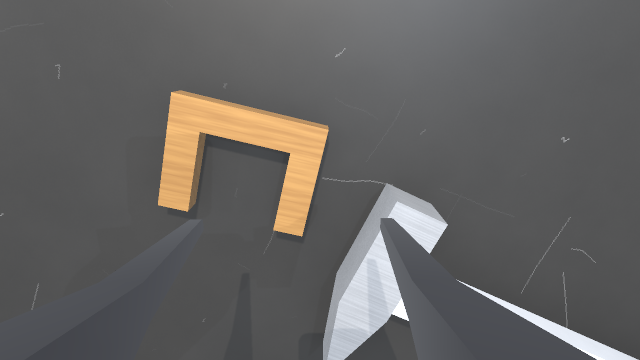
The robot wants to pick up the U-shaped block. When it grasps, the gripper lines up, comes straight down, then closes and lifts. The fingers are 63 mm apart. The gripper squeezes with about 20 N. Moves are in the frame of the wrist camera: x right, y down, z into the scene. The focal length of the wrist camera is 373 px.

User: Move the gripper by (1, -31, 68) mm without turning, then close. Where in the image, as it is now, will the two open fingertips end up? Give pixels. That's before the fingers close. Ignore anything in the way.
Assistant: (244, 151) and (361, 150)

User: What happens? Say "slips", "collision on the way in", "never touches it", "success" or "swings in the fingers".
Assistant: success

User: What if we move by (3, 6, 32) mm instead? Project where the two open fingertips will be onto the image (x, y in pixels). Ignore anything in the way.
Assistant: (232, 229) and (374, 228)

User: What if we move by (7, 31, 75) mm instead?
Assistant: (257, 263) and (370, 262)

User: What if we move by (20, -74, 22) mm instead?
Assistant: (268, 39) and (419, 38)

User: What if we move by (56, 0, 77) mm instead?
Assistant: (345, 207) and (457, 207)

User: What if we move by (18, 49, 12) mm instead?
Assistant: (260, 347) and (422, 345)

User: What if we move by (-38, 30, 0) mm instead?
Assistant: (96, 309) and (273, 308)

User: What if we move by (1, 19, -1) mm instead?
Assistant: (204, 279) and (382, 277)
